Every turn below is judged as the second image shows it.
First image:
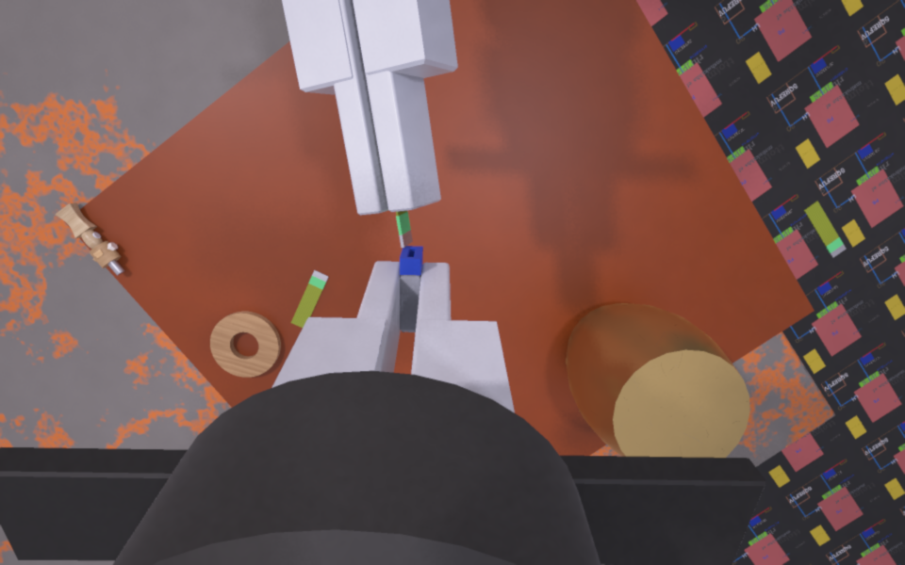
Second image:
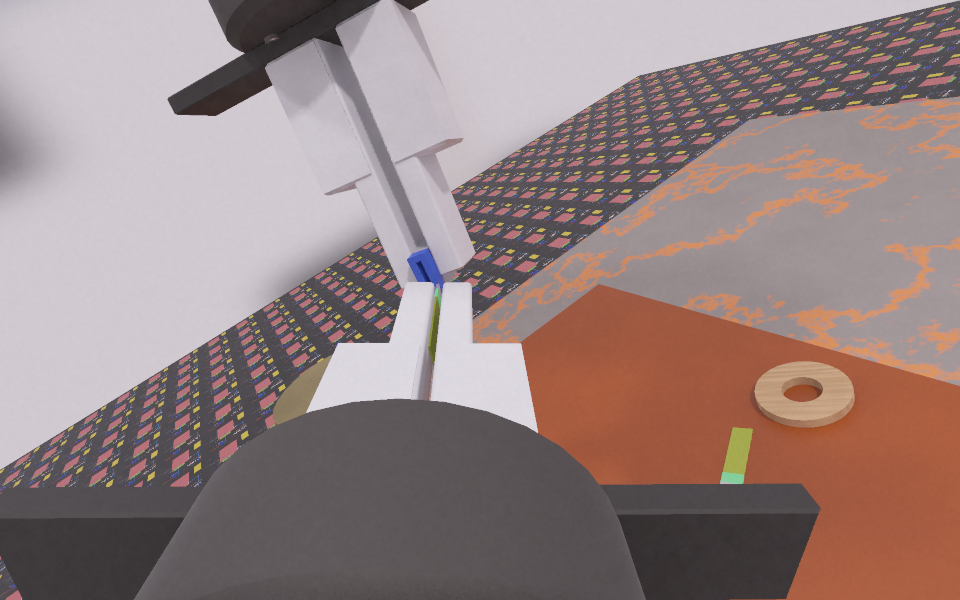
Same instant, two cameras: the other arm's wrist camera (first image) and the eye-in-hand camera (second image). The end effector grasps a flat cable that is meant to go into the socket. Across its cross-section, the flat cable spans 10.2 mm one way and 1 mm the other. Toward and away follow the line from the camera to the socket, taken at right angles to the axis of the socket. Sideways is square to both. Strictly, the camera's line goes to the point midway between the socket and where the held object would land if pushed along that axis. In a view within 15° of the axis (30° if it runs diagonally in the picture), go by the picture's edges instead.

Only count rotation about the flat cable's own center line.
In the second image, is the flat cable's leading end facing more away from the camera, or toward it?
Away
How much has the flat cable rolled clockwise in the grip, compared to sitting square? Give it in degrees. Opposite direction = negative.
-12
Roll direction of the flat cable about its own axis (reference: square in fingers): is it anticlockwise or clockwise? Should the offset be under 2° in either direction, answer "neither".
Anticlockwise
